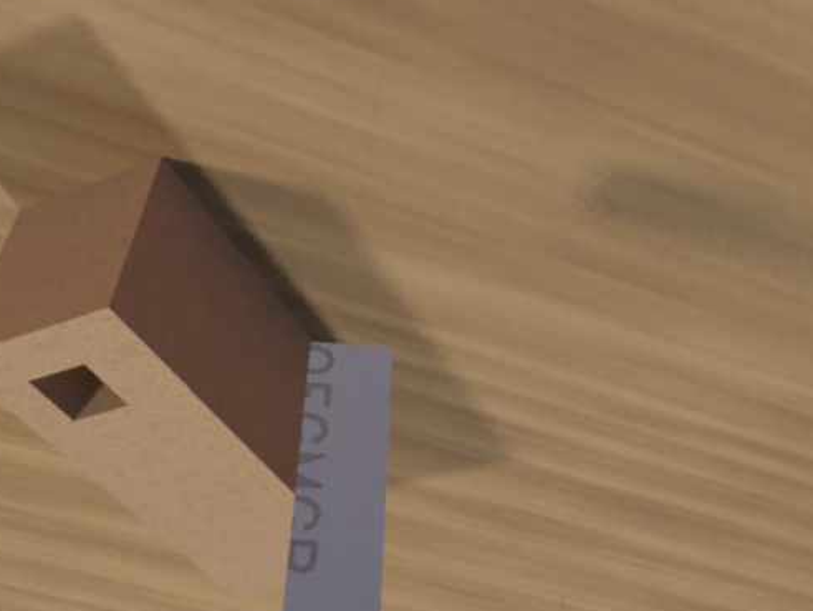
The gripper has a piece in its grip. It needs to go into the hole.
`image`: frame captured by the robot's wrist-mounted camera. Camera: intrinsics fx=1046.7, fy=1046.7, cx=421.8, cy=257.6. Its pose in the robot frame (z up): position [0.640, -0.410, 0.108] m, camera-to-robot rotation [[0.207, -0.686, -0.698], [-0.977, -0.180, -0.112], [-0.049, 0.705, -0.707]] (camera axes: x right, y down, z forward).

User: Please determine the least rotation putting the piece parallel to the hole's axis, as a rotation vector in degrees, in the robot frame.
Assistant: [-3, 4, 0]

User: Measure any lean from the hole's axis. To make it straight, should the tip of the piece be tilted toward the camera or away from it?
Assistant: The tip should be tilted 4° away from the camera.

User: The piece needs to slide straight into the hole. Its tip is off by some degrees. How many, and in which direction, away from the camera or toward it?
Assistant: 4 degrees, toward the camera.
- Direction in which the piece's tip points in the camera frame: [0.02, -0.76, 0.65]

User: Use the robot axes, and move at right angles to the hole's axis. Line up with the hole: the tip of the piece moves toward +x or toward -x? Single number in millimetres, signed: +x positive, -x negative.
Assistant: -28
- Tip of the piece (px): (350, 364)
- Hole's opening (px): (78, 393)
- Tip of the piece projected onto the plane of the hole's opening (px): (359, 292)

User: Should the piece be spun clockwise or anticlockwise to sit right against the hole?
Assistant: anticlockwise

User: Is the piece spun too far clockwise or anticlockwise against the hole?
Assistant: clockwise

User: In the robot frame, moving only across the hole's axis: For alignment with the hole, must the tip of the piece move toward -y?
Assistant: No

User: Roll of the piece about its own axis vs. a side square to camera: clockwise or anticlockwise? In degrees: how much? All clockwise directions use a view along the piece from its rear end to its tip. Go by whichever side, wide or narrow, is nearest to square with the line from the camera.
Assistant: 0°

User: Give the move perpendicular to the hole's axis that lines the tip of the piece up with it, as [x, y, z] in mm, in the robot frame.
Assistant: [-28.0, 31.9, 0.0]

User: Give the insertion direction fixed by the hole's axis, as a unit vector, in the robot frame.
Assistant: [0.00, 0.00, -1.00]

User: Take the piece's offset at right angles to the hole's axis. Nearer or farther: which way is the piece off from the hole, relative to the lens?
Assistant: Nearer

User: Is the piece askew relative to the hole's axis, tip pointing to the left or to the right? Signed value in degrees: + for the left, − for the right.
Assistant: 3
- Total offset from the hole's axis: 42 mm
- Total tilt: 5°
